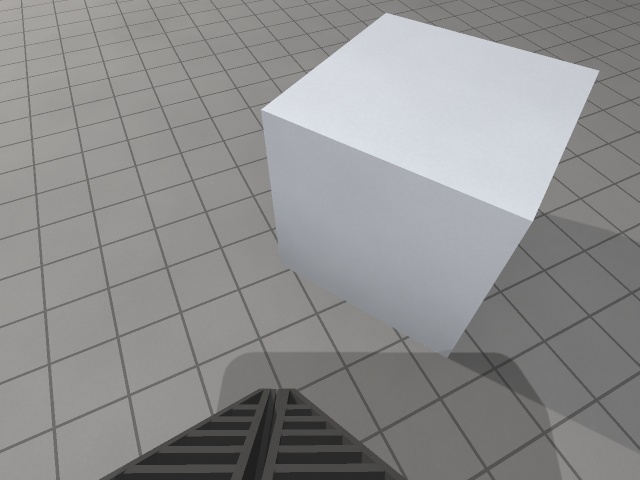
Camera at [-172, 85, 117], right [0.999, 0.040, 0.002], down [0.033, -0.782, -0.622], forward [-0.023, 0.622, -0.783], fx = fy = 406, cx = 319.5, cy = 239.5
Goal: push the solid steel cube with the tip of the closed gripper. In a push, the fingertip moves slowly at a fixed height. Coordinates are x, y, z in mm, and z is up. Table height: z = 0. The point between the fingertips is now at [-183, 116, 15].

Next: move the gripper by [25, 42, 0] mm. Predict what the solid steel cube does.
It slides along with almost no turn.

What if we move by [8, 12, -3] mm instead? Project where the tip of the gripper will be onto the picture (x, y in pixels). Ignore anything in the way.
[311, 358]

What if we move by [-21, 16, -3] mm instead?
[207, 341]
